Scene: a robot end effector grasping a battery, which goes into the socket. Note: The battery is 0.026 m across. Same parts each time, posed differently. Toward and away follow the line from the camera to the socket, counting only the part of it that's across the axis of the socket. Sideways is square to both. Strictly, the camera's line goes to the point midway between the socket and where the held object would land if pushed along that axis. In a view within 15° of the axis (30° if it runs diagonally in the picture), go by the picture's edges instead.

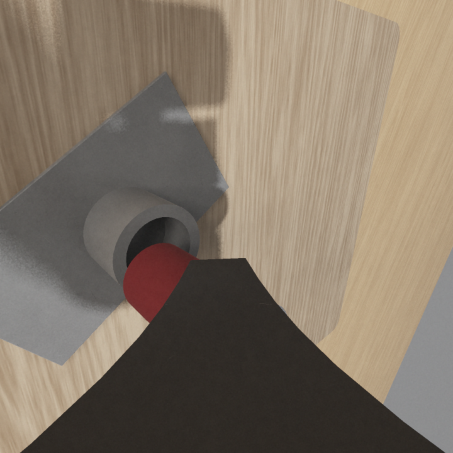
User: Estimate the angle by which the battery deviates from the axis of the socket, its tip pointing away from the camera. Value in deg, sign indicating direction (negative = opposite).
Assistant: 3

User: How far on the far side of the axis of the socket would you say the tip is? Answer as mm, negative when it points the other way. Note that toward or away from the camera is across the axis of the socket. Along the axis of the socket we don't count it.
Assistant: -2.0

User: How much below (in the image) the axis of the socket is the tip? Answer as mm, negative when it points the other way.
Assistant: 8.1

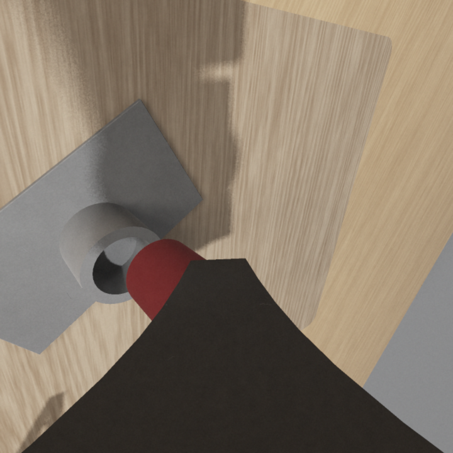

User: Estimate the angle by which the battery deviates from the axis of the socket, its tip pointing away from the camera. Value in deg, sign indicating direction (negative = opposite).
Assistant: 6

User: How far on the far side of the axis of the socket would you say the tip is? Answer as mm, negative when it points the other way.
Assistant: -11.4

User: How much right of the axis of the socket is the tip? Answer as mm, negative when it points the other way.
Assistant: 8.2

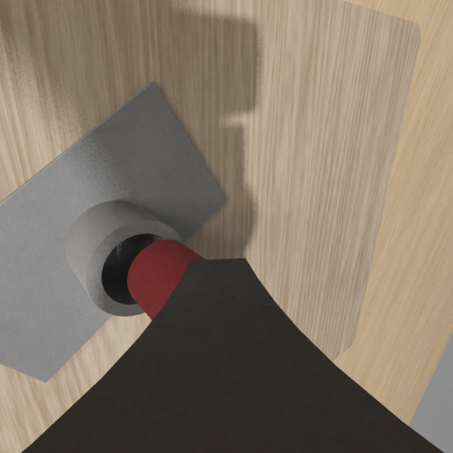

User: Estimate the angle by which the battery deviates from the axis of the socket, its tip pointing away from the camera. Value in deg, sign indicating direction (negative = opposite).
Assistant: 1

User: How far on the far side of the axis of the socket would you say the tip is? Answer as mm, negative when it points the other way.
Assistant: 2.7

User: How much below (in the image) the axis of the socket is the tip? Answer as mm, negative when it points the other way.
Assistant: -4.3

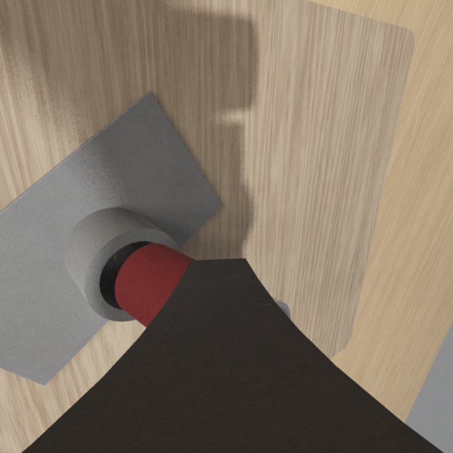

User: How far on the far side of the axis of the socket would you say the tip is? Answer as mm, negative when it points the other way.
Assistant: -3.7

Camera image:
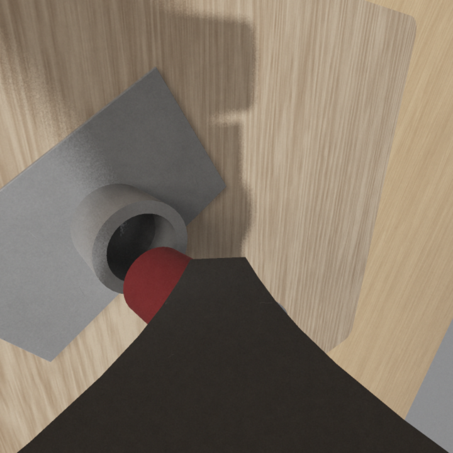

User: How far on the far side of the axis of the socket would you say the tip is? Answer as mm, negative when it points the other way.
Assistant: 5.4

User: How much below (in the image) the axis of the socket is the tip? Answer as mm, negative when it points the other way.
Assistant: 5.4

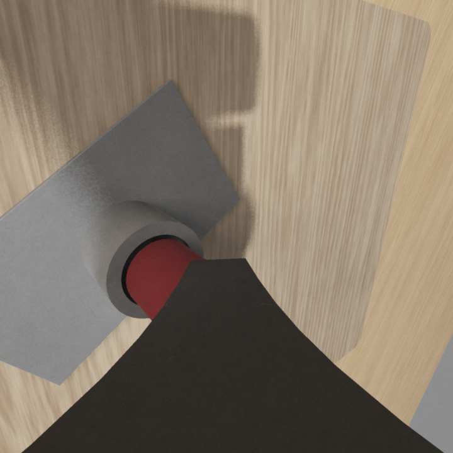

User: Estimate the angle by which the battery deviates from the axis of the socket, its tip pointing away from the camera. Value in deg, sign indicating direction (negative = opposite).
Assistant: 0

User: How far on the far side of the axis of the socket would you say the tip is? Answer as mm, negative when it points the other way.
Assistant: 0.0

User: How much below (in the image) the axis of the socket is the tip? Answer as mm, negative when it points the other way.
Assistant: 0.0

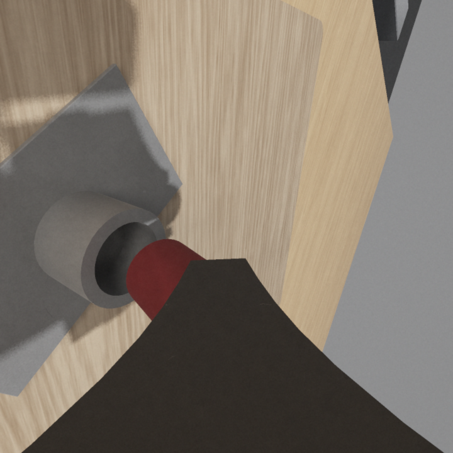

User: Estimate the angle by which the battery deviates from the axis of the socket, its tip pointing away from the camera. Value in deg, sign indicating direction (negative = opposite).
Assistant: 15

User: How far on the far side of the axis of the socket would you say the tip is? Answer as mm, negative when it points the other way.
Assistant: 4.6
